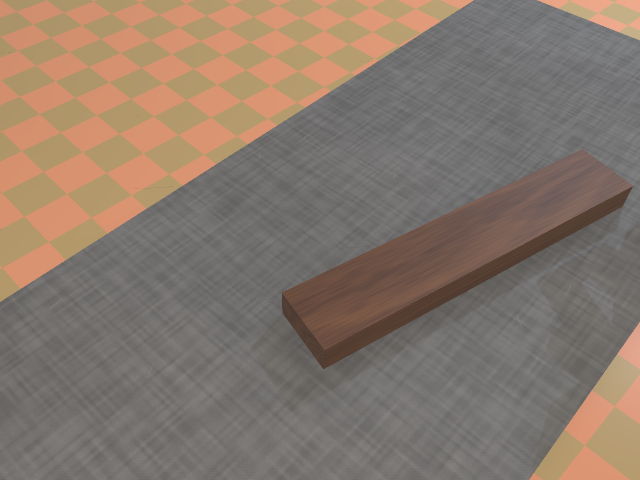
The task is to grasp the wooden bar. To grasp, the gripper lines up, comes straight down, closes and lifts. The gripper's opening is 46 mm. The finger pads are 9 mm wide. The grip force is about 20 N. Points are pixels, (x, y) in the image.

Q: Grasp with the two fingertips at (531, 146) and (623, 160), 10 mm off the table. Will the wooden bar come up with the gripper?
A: No
